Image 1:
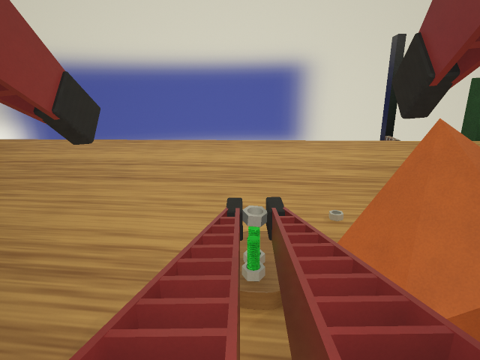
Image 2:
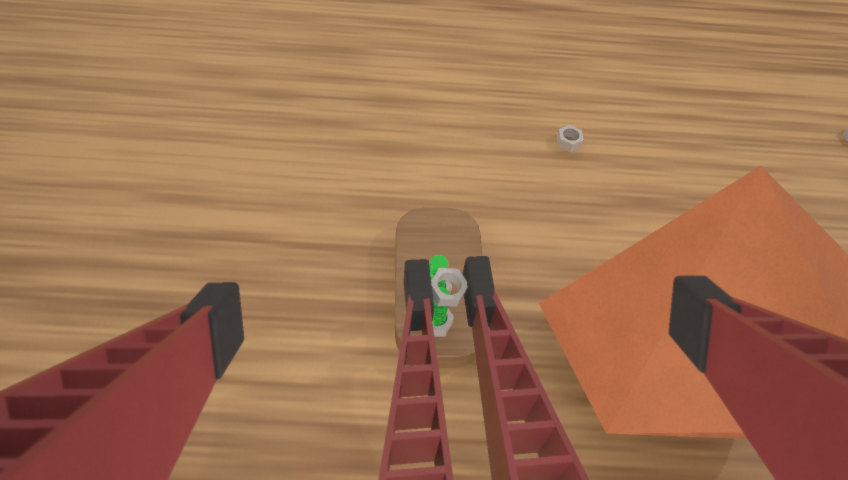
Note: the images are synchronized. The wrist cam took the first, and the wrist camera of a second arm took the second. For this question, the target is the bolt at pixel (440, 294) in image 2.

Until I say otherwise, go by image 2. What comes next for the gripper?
Tilt the held nut's rear end 5.5° left and 4.1° away from the camera, pivoting on its leading end. Shift the held nut 2 mm left and 5 mm away from the camera. Then slide it straight on.
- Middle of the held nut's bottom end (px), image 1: (254, 221)
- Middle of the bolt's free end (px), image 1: (253, 238)
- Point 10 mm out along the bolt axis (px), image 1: (253, 218)
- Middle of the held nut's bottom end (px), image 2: (446, 291)
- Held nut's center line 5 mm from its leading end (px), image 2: (449, 283)
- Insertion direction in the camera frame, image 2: [-0.06, 0.55, 0.83]
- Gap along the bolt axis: 11 mm
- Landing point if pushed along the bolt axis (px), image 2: (443, 308)
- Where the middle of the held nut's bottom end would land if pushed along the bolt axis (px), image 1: (254, 243)
